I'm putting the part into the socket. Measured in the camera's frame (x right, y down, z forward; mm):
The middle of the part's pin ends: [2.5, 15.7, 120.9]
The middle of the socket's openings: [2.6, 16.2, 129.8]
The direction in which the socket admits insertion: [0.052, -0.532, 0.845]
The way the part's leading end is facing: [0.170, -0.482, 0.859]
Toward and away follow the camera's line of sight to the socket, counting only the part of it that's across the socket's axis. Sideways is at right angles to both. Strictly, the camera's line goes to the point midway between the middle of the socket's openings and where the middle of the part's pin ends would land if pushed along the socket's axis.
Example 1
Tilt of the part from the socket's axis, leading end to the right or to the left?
right

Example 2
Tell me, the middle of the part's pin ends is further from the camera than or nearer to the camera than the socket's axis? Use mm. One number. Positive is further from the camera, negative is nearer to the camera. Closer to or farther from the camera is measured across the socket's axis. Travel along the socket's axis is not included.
-5.1

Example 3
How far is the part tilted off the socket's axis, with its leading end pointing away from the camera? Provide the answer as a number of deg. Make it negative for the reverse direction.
2.6
